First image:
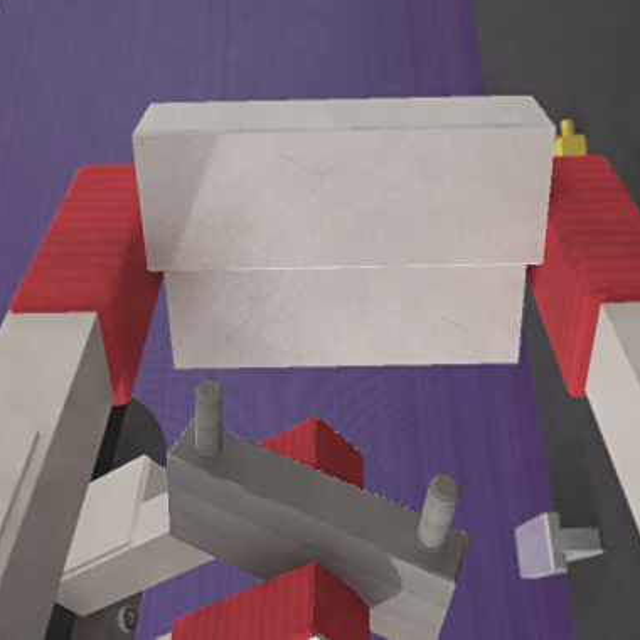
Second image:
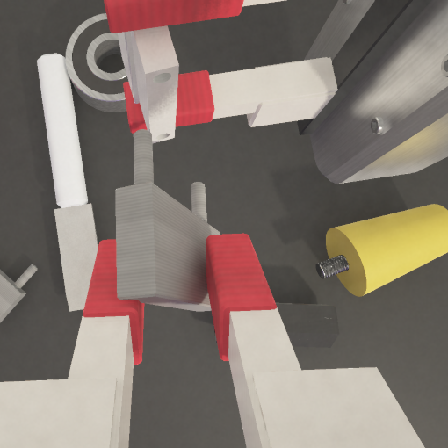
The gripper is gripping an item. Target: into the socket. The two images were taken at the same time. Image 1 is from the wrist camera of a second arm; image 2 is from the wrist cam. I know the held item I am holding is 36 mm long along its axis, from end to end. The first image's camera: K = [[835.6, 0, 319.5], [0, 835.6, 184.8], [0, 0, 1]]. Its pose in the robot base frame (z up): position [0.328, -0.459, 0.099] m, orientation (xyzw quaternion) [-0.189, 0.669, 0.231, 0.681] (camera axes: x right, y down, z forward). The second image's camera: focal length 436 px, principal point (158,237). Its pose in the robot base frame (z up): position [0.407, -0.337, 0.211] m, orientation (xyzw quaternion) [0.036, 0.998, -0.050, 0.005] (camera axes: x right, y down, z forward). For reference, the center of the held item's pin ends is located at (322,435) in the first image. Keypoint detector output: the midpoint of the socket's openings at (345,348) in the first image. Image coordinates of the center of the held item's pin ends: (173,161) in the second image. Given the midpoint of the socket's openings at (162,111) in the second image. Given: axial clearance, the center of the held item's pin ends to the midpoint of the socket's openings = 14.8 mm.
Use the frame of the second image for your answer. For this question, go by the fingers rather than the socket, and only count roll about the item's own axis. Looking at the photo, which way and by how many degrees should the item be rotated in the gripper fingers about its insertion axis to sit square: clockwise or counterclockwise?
clockwise, 23°
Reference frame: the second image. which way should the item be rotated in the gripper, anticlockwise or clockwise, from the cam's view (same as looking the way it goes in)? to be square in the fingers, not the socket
clockwise
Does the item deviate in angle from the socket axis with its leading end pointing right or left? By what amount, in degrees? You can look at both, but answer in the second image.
Right, 12°
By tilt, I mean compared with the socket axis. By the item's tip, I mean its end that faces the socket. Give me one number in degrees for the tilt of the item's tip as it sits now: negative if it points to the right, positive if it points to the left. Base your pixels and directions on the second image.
-12°
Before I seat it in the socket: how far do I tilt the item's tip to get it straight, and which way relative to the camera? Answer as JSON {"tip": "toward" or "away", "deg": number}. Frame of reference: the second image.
{"tip": "toward", "deg": 7}
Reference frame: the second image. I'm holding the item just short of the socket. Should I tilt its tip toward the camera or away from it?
Toward the camera.
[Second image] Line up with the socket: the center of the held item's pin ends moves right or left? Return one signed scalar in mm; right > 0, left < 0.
+1
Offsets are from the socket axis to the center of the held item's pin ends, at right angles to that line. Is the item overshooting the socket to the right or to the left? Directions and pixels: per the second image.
left
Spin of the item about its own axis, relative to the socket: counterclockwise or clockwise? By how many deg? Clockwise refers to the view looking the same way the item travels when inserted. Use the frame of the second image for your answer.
Counterclockwise, 23°
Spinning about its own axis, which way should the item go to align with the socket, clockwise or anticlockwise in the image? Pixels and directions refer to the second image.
It should go clockwise.
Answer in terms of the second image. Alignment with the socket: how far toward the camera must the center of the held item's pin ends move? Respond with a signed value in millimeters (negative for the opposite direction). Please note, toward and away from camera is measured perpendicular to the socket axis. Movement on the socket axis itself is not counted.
-3
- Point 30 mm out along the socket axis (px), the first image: (347,524)
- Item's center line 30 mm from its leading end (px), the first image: (306,554)
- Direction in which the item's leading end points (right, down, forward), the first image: [0.08, -0.80, -0.59]
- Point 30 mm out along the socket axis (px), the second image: (193,220)
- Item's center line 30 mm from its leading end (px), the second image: (180,281)
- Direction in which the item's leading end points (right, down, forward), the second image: [-0.04, -0.97, 0.24]
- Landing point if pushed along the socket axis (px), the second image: (158,107)
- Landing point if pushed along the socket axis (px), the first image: (320,344)
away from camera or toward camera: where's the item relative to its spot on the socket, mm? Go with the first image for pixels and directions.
away from camera, 1 mm
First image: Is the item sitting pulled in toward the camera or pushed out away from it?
Pushed out away from the camera, 1 mm.
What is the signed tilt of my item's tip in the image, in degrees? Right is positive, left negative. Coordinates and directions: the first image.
6°
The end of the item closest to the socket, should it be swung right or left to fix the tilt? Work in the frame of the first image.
It should be swung left.
